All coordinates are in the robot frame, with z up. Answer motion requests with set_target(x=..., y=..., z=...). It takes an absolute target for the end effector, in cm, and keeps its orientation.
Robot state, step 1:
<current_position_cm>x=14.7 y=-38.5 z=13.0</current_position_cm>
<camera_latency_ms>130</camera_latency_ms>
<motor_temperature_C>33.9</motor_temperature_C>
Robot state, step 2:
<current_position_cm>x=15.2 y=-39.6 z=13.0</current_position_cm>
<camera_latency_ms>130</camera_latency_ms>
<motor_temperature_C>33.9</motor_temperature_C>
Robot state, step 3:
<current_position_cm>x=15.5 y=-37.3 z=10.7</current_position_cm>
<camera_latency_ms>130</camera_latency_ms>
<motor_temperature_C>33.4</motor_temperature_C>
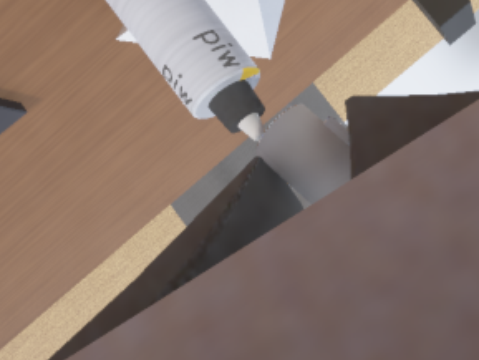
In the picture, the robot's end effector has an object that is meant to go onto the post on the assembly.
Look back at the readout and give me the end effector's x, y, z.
x=15.5 y=-37.3 z=10.7
